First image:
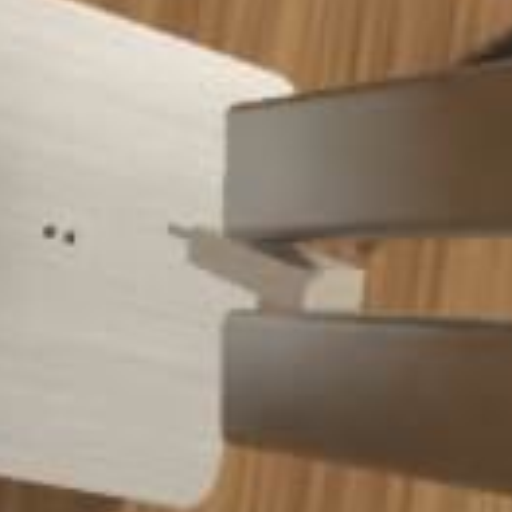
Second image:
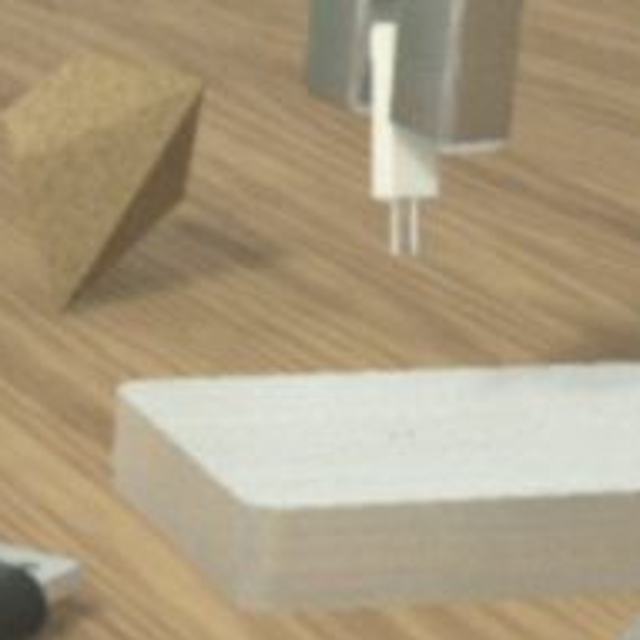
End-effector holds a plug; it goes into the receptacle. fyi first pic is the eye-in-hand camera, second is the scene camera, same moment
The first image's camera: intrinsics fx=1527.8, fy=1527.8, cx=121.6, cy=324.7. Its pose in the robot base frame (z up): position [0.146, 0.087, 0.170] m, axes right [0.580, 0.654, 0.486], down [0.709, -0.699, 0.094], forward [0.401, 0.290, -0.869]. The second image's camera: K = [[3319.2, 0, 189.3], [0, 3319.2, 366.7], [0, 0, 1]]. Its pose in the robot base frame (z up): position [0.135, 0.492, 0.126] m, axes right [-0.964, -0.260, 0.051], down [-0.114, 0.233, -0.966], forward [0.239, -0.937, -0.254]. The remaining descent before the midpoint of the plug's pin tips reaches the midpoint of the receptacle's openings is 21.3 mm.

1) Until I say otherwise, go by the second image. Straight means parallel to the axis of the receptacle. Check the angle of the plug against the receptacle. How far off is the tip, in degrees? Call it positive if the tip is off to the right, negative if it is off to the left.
+4°
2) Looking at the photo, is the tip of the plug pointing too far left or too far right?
It's pointing too far right.
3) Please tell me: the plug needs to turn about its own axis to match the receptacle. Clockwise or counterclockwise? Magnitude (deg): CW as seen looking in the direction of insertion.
Unclear from this view: probably between 36 deg clockwise and 7 deg clockwise. A closer look or another angle would help.
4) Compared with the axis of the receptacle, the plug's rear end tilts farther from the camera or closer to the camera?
farther
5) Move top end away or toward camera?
toward
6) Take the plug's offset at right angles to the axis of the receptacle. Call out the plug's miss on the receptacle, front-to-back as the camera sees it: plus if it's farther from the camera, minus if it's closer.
-2.5 mm
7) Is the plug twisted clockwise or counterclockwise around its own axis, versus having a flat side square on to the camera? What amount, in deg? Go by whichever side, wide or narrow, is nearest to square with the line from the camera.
Hard to tell from this view: somewhere between 10 deg counterclockwise and 59 deg counterclockwise. I'd look again from closer, or from another side.
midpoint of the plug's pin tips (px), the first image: (183, 229)
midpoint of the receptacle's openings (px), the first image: (60, 235)
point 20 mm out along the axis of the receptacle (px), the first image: (154, 244)
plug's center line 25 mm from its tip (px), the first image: (331, 292)
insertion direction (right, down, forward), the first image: [-0.49, -0.09, 0.87]
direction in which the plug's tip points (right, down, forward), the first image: [-0.45, -0.26, 0.86]
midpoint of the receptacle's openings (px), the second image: (401, 434)
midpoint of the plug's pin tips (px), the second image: (405, 254)
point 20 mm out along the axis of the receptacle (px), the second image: (413, 261)
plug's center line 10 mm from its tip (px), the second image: (405, 163)
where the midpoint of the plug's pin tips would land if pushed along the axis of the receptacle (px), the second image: (392, 440)
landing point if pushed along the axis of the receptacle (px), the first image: (79, 221)
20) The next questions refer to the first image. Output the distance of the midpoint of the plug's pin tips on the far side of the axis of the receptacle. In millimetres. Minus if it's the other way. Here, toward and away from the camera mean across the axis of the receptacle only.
+2.2
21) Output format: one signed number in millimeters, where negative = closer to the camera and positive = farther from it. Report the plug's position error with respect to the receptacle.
2.2
